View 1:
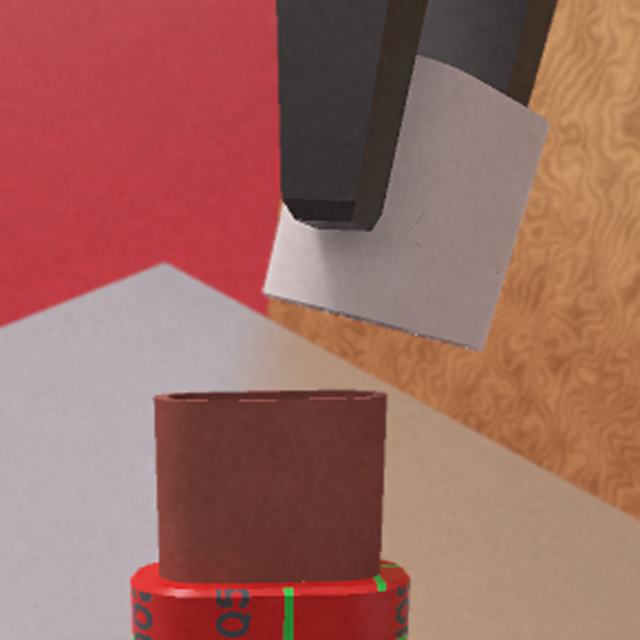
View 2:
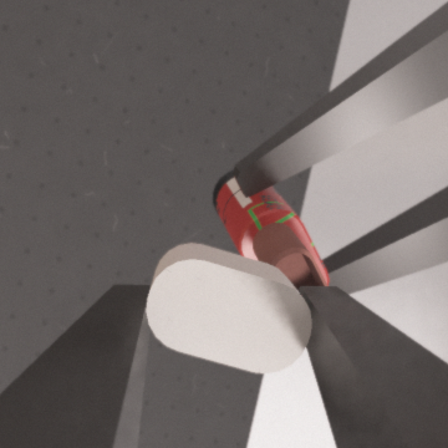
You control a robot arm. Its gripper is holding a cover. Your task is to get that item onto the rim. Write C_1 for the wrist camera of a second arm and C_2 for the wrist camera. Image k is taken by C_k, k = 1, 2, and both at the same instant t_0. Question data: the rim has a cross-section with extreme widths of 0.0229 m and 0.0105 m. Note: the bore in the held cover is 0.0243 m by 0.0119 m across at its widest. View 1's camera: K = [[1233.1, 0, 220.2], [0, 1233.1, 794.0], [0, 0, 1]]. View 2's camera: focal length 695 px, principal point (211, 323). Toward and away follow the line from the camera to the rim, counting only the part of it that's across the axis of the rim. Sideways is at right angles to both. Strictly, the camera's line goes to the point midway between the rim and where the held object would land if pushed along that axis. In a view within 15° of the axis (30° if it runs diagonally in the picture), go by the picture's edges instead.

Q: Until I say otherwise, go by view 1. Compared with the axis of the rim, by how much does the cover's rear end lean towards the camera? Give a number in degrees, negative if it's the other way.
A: -2

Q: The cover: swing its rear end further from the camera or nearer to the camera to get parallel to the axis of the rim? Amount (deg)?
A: nearer, 2 degrees

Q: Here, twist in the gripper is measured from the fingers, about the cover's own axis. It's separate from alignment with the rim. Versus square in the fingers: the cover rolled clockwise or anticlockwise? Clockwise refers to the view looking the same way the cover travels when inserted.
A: clockwise

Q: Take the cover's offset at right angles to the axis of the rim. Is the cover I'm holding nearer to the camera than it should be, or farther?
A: It's farther than it should be.

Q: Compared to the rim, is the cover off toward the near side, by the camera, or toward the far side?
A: Toward the far side, 16.4 mm.

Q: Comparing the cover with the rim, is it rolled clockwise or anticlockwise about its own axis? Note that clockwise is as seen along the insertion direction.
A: anticlockwise

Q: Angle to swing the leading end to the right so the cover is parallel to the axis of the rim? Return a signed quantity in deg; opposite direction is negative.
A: 14

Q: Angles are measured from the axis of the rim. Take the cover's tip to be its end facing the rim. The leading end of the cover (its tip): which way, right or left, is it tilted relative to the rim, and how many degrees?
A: Left, 14°
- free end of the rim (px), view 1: (270, 395)
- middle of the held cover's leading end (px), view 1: (376, 324)
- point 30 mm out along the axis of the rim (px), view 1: (271, 42)
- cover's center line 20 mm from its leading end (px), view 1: (430, 121)
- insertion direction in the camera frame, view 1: [0.01, 0.92, 0.39]
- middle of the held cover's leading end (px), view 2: (223, 292)
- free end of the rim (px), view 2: (304, 293)
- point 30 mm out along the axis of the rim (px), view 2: (349, 359)
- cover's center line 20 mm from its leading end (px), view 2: (228, 313)
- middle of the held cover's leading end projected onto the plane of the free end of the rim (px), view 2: (218, 281)
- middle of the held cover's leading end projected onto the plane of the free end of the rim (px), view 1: (374, 381)

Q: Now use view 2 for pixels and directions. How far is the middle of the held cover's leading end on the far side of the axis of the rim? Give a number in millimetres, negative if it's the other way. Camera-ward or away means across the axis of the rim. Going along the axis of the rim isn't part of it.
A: -12.6

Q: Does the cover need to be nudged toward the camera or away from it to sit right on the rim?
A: Away from it
